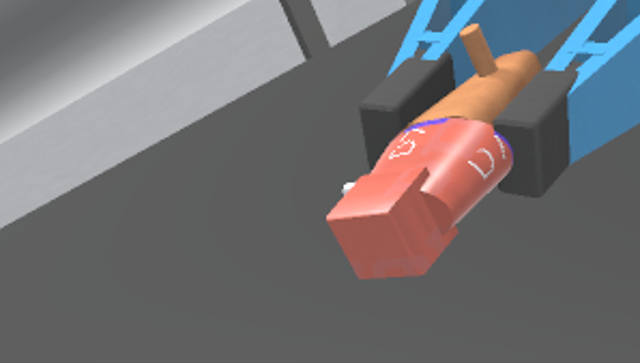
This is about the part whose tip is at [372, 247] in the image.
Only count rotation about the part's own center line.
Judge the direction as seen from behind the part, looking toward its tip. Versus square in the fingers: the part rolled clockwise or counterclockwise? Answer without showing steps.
clockwise
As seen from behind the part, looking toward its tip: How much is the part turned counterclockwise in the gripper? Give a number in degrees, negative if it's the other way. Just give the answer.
-17
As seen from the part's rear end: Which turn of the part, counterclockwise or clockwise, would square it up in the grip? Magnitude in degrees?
counterclockwise, 17°
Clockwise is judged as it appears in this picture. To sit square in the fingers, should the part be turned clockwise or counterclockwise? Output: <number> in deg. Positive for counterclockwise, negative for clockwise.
-17
